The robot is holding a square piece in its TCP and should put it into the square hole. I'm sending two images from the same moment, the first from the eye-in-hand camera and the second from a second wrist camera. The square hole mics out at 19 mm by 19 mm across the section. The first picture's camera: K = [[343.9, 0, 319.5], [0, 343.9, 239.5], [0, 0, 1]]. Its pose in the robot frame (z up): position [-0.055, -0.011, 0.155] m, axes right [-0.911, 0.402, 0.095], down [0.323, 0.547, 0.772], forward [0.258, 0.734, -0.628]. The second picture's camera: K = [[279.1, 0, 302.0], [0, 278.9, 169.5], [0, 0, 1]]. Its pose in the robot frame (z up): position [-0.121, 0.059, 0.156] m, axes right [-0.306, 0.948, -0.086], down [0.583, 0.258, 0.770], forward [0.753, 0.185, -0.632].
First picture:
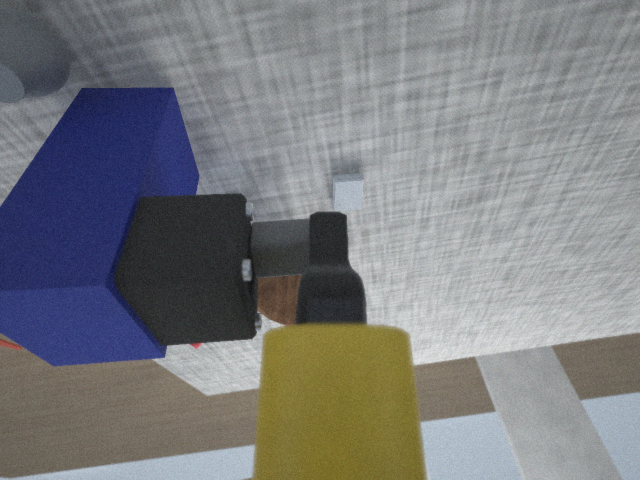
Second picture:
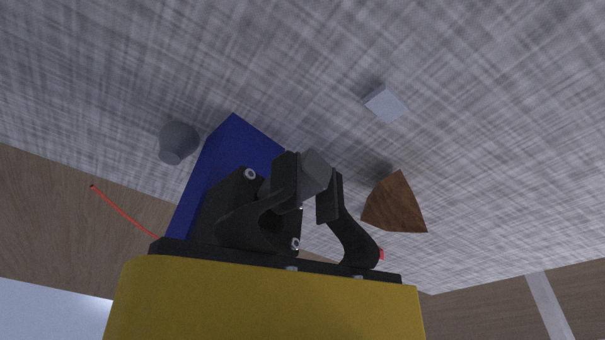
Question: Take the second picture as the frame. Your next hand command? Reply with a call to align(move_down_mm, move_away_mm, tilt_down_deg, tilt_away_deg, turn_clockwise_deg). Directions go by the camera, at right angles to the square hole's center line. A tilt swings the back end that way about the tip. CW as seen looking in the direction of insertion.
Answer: align(6.1, -7.2, 1, 1, -16)

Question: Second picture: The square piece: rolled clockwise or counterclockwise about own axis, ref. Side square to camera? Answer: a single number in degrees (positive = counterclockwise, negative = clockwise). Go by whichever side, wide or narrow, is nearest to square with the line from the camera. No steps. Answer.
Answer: 23

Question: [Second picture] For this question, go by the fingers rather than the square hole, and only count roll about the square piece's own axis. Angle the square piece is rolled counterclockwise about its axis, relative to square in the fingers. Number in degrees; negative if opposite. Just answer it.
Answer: -27
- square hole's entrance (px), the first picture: (251, 270)
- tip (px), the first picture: (253, 249)
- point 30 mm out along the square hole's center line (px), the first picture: (335, 265)
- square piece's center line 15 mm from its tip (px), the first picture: (293, 247)
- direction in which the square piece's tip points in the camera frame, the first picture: [-1.00, 0.07, -0.06]
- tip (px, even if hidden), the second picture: (272, 195)
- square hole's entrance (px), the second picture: (268, 211)
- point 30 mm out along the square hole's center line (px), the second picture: (311, 189)
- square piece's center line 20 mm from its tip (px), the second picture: (297, 180)
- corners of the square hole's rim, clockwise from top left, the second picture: (257, 187), (285, 203), (280, 235), (249, 220)
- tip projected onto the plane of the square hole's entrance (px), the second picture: (272, 196)
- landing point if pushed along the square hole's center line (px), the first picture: (251, 250)

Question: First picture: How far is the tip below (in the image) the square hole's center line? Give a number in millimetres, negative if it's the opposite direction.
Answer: -7
